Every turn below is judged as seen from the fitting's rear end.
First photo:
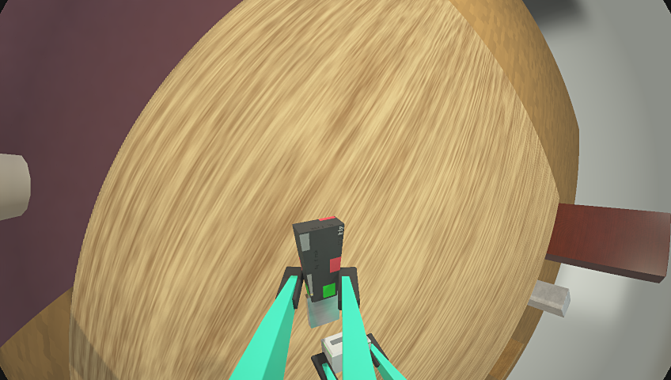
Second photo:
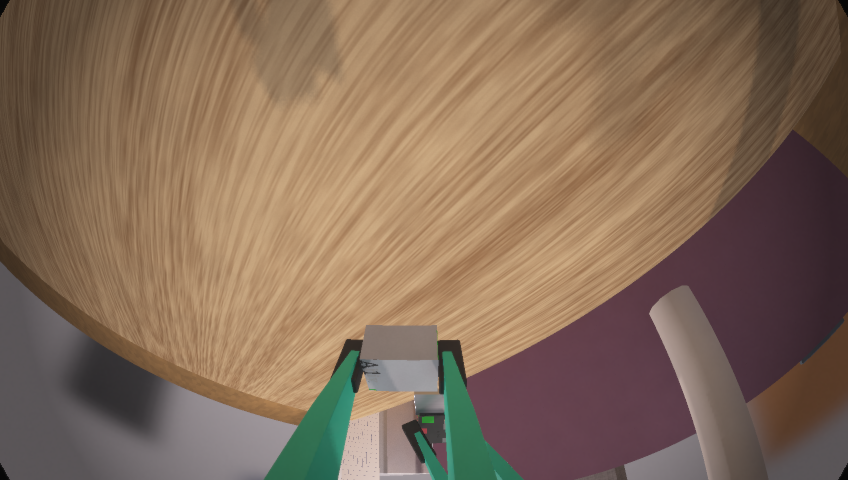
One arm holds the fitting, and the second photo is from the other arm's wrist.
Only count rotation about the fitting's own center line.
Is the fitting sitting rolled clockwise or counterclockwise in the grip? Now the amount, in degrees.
Counterclockwise, 27 deg
